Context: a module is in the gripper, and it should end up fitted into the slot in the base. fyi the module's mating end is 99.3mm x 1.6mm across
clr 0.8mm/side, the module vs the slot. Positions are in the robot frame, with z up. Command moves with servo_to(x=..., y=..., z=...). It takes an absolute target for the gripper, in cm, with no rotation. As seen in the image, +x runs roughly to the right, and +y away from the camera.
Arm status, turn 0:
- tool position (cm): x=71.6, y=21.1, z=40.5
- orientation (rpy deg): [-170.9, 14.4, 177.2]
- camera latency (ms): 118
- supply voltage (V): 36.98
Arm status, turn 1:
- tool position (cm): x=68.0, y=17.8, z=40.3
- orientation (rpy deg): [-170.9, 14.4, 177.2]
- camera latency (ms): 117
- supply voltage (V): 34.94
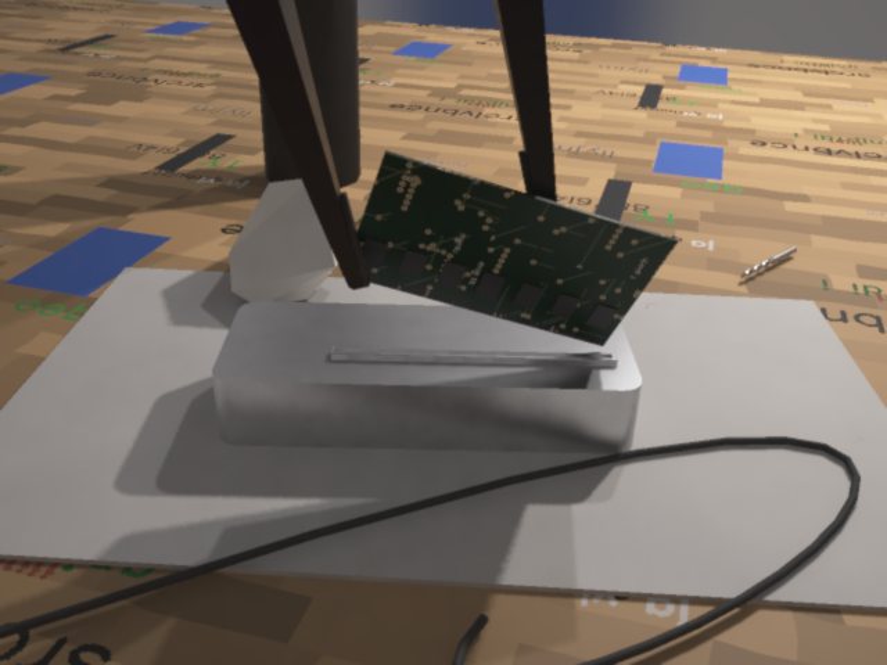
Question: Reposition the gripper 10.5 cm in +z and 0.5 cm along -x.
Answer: servo_to(x=67.5, y=17.8, z=50.8)
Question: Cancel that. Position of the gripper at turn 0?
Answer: x=71.6, y=21.1, z=40.5
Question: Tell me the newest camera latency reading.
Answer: 117 ms
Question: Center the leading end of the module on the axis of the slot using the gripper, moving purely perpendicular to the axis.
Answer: servo_to(x=68.0, y=17.6, z=40.3)
